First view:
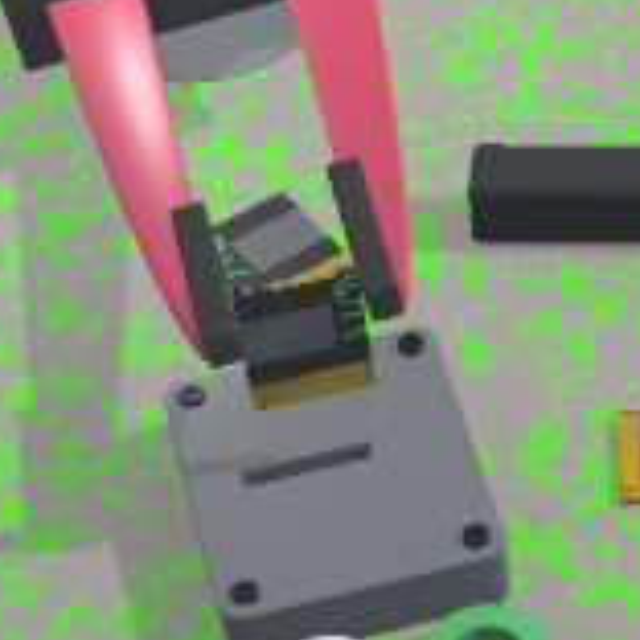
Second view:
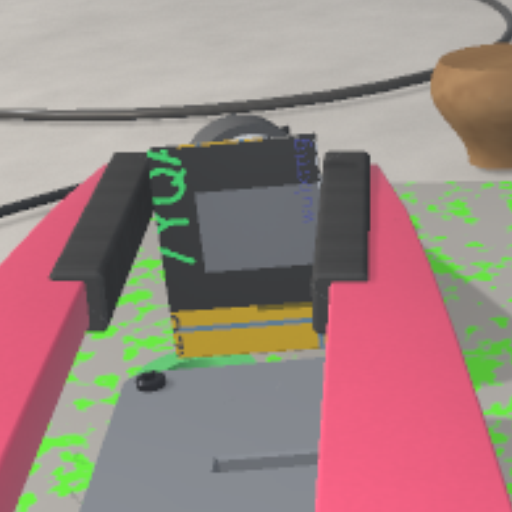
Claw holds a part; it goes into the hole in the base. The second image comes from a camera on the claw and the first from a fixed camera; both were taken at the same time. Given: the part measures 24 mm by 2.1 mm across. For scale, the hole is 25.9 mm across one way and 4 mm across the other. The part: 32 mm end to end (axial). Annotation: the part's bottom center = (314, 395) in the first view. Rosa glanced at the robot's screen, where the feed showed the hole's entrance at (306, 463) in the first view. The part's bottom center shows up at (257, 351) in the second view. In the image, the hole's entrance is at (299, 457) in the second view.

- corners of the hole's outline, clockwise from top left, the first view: (240, 472), (367, 441), (371, 455), (244, 486)
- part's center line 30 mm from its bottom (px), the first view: (295, 289)
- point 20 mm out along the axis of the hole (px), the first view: (293, 394)
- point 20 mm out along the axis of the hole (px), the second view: (283, 341)
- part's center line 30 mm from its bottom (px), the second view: (232, 155)
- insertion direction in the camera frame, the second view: [0.09, 0.94, 0.32]
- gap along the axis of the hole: 18.7 mm
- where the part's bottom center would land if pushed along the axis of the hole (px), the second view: (273, 458)
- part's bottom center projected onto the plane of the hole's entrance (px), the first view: (326, 460)
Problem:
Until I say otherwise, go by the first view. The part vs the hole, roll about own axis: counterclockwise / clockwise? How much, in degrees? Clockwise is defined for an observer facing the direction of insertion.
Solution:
clockwise, 2°
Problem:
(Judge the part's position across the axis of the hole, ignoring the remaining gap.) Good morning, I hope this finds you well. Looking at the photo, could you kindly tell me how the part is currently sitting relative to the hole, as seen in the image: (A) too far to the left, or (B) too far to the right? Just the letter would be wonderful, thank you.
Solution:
B
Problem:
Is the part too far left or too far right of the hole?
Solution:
right
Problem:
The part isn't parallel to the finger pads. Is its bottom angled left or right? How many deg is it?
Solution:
left, 5°
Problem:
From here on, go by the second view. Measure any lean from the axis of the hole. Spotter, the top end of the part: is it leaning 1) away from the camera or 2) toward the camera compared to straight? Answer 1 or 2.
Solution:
1
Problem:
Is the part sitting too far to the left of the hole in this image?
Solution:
Yes
